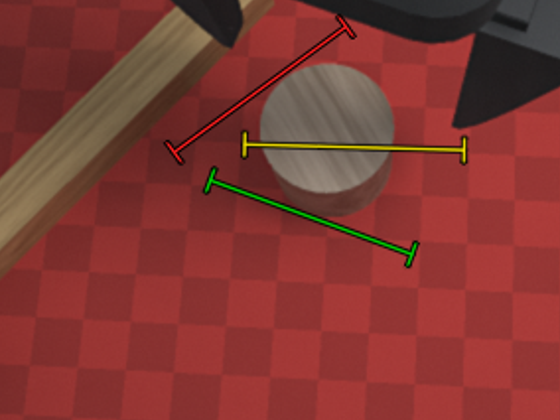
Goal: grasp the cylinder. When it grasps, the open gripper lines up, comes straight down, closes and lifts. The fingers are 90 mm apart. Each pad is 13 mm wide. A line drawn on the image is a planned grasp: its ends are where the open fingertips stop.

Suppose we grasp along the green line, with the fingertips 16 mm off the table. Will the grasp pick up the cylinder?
No
